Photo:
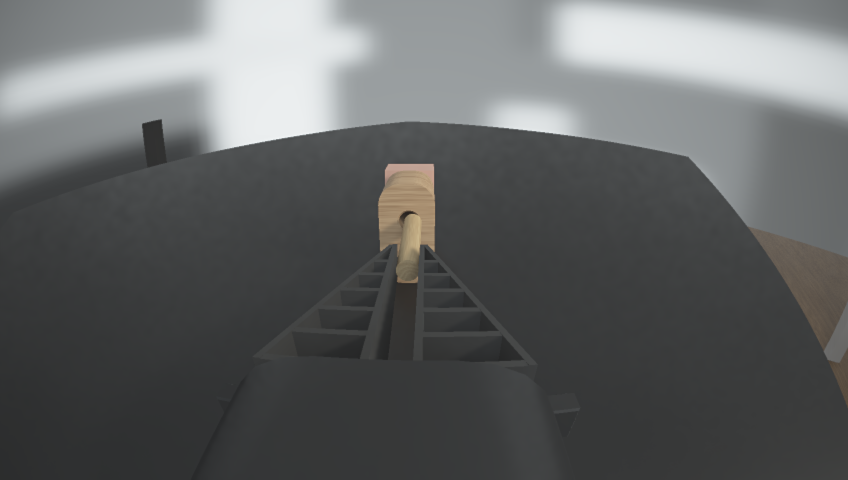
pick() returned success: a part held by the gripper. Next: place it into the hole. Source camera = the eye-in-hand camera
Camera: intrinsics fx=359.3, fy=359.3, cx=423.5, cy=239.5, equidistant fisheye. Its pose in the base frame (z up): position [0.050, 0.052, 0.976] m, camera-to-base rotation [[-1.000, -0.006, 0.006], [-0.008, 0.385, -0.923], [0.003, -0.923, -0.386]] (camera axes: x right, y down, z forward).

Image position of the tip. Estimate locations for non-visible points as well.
(412, 222)

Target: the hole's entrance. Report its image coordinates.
(408, 221)

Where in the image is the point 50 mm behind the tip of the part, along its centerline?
(408, 260)

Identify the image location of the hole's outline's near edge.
(409, 212)

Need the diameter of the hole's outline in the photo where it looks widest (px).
20 px

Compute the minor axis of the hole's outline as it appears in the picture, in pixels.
19 px

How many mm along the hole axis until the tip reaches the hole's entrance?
2.0 mm

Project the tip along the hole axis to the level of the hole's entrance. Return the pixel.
(413, 221)

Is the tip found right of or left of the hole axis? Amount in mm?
right, 2.4 mm

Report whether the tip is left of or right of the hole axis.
right

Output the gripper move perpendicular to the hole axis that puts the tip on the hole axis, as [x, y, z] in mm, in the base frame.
[2.4, 0.0, -0.3]

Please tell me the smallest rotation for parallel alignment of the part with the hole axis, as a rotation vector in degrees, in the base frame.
[0, 0, 0]

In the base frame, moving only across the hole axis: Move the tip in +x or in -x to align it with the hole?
+x

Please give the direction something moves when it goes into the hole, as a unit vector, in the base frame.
[0.00, -1.00, 0.00]

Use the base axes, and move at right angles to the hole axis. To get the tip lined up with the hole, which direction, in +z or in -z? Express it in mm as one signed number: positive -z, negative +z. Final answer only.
+0.3
